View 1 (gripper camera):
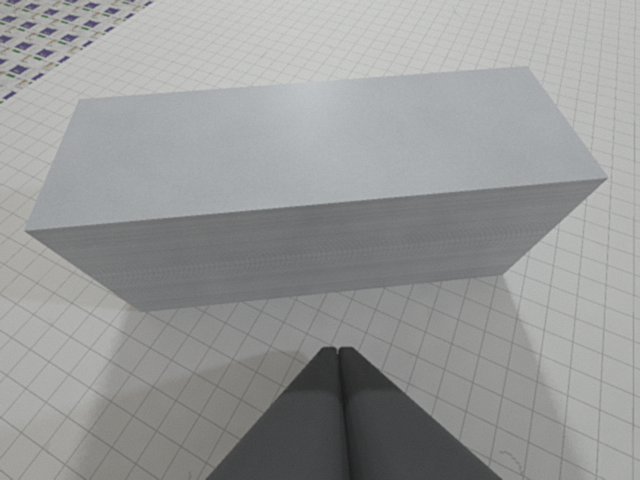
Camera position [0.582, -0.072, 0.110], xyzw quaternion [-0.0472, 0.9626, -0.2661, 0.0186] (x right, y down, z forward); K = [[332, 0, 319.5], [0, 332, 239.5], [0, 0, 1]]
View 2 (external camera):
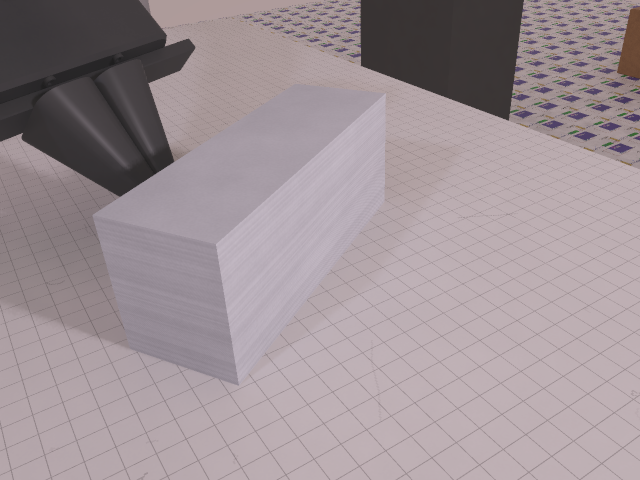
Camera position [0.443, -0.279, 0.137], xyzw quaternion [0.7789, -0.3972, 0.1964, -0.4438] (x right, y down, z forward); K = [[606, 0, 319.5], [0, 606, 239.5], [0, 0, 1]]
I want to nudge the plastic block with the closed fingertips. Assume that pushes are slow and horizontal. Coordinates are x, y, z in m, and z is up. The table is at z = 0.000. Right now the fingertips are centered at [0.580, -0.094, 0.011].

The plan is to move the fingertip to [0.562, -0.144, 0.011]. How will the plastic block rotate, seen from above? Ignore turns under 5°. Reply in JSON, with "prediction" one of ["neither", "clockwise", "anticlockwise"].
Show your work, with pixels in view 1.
The push goes from [337, 353] to [396, 217].
In view 1, it goes mostly up.
The center of mass is at [319, 198]. Projected to the push's height, it's at [319, 225].
The push's line passes right of the center of mass.
Pushing up, right of the center of mass, turns it counterclockwise.
Answer: {"prediction": "anticlockwise"}
